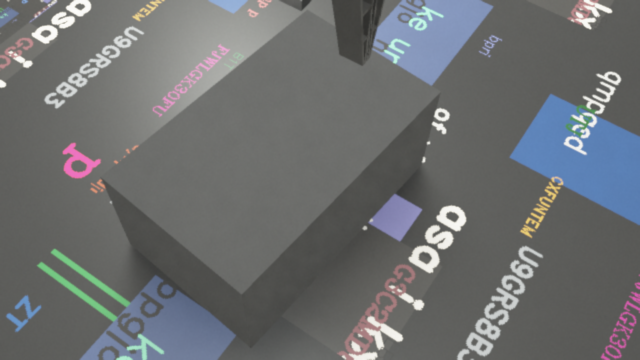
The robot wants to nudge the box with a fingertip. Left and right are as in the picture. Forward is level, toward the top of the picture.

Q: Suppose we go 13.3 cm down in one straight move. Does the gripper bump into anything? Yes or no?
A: Yes
